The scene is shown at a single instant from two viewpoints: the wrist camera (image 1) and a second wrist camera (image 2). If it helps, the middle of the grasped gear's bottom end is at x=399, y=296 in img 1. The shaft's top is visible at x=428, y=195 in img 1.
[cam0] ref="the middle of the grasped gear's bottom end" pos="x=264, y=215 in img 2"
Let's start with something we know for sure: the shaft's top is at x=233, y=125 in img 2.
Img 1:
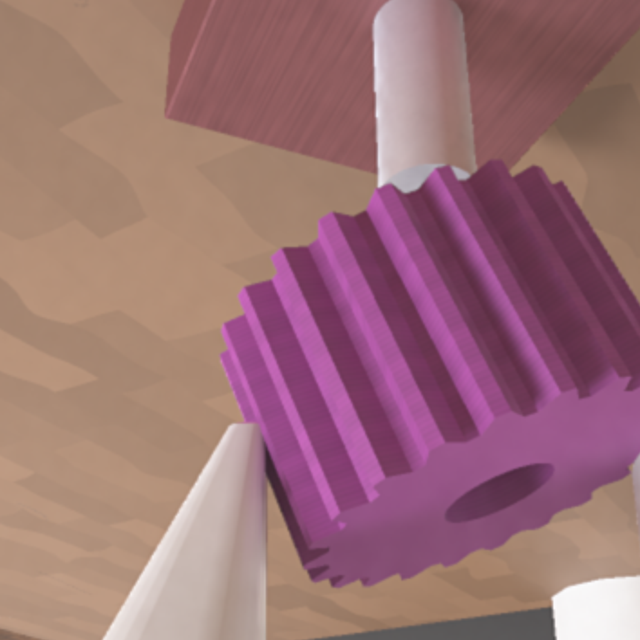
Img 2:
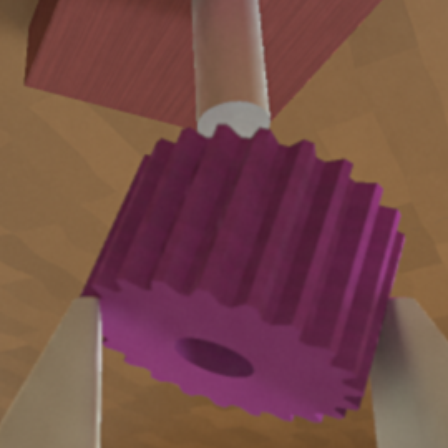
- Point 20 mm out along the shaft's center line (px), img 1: x=438, y=349
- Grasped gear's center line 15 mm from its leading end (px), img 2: x=233, y=302
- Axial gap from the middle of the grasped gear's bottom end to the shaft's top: 15 mm

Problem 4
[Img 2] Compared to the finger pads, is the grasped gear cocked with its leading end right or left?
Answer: Right
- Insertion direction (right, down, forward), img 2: [0.00, -0.90, 0.44]
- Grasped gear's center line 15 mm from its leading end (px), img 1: x=459, y=415
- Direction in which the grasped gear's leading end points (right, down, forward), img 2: [0.36, -0.85, 0.39]
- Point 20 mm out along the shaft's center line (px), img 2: x=241, y=238
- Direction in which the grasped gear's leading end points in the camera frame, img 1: [-0.36, -0.83, 0.42]
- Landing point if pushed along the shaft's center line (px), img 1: x=394, y=182

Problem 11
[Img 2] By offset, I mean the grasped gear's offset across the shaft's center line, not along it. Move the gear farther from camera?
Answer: No

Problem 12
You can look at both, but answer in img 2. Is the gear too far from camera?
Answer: Yes
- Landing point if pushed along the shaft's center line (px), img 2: x=257, y=134

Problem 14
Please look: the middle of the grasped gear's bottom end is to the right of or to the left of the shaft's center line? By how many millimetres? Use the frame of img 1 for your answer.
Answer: 4 mm left

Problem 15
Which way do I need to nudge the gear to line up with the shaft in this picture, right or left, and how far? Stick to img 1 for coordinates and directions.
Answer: Right, 4 mm
